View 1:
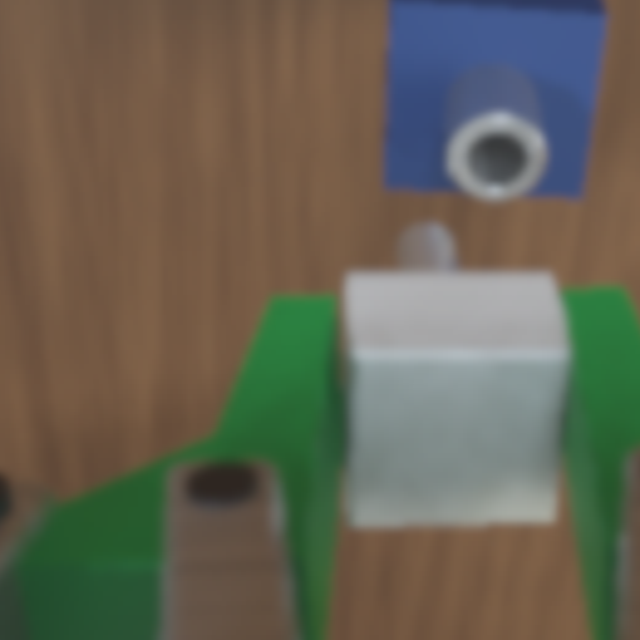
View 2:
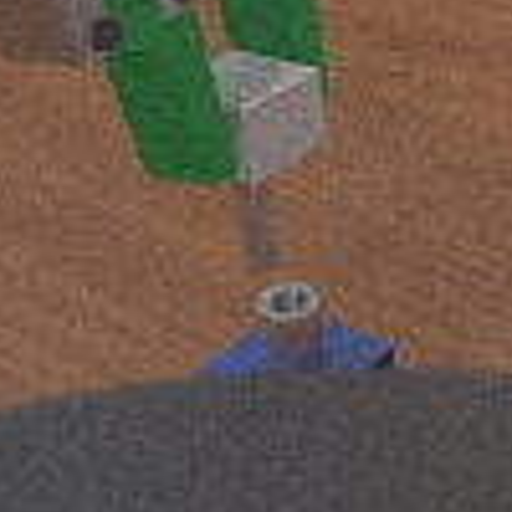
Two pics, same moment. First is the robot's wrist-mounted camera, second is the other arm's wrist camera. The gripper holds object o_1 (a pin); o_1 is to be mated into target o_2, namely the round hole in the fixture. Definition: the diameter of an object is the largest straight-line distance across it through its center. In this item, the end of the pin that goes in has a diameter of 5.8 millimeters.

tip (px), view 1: (425, 248)
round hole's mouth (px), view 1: (497, 160)
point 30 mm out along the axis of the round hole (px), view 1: (513, 330)
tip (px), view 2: (263, 264)
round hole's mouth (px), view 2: (288, 299)
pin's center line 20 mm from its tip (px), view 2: (246, 149)
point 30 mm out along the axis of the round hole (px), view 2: (267, 143)
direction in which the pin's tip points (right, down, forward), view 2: [0.11, 0.94, 0.32]
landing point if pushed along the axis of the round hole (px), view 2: (272, 328)
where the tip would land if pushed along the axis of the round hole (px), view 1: (424, 182)

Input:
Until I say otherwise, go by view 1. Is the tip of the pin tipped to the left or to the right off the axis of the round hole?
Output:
left

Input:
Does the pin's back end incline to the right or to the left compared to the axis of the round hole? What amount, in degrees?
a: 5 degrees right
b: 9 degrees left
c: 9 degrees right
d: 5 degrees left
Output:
a

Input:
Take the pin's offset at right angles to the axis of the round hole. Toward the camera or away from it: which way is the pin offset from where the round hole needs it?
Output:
Away

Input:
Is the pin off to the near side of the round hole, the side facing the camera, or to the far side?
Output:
far

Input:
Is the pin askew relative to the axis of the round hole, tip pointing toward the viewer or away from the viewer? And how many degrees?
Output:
away, 4 degrees

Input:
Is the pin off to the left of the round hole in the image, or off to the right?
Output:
It's off to the left.

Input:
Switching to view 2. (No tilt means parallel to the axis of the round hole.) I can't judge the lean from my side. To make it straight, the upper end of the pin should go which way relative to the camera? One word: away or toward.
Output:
toward

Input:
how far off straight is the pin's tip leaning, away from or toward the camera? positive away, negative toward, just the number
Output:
-6°
